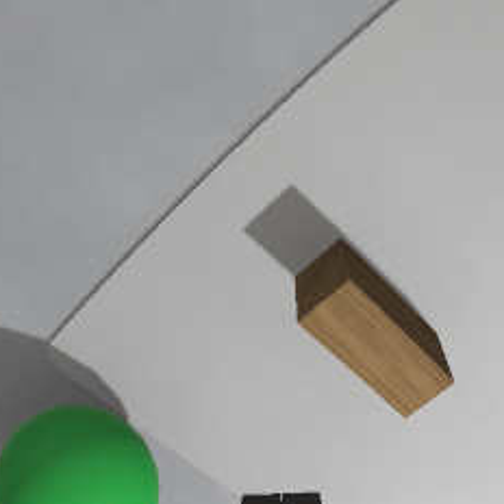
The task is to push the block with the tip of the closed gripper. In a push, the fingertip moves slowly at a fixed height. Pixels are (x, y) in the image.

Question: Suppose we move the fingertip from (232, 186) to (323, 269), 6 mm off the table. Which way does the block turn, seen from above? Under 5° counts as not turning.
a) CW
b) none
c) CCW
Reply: b
